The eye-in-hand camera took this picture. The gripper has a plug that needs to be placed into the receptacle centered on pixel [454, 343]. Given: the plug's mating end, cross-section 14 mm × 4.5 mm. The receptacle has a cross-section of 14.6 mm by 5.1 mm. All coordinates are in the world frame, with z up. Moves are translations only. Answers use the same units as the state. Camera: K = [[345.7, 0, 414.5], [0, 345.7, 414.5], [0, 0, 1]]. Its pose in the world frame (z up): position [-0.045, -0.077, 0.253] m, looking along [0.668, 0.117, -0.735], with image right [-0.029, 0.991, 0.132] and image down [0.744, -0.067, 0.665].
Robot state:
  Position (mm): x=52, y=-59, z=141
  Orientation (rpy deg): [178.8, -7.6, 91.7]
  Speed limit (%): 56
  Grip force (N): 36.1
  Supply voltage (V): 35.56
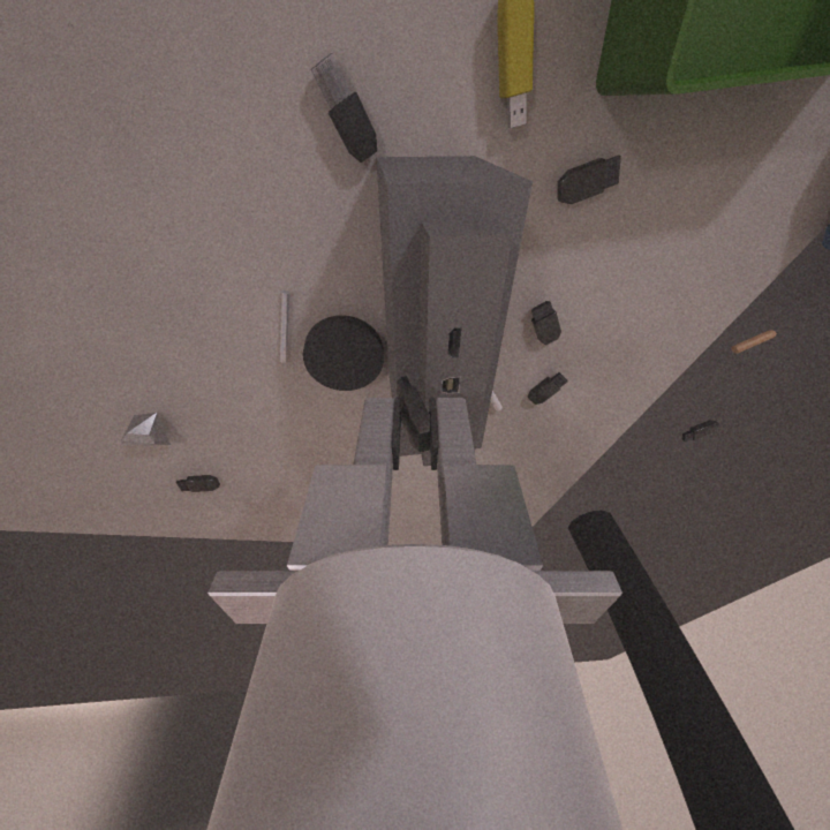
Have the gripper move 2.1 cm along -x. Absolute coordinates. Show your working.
Now at x=52, y=-59, z=141
Move by x=-21, y=0, z=0
x: 52 - 21 = 31
y: -59 + 0 = -59
z: 141 + 0 = 141
Final answer: x=31, y=-59, z=141
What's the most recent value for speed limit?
56%
